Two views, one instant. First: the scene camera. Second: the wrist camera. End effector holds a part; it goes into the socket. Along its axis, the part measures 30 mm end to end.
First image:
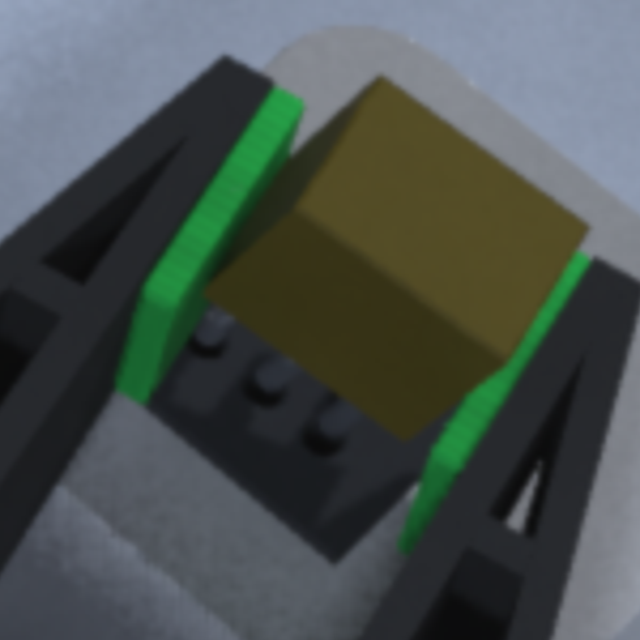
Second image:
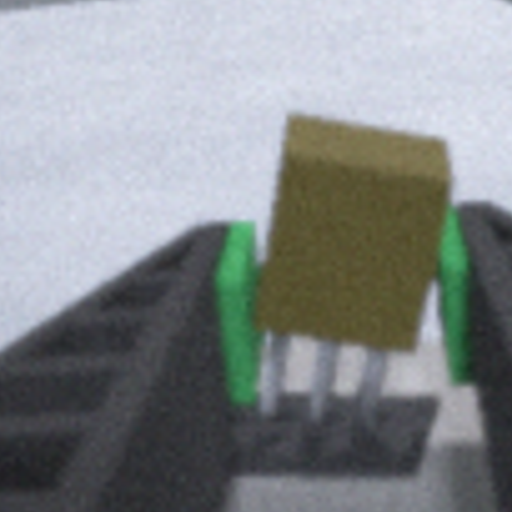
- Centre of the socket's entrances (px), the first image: (288, 364)
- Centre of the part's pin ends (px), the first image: (289, 346)
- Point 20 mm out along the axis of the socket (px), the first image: (342, 205)
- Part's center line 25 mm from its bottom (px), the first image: (419, 237)
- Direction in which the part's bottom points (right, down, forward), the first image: [-0.23, 0.42, 0.88]
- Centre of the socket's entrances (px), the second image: (323, 427)
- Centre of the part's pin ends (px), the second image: (318, 402)
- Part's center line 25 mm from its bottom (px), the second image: (359, 188)
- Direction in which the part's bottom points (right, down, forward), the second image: [-0.20, 0.90, 0.38]
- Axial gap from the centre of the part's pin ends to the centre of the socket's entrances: 3 mm
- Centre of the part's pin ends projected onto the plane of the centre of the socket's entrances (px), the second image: (321, 431)
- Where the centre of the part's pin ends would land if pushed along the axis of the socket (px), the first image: (280, 372)
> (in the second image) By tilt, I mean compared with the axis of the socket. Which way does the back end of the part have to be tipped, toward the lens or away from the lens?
Away from the lens
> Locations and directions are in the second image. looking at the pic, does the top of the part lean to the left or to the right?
right
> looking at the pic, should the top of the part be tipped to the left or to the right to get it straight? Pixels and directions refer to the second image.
left
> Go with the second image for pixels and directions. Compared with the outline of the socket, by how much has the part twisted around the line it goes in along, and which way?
Anticlockwise, 12°.
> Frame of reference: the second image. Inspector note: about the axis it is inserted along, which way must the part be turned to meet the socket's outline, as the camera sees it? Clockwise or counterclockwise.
clockwise
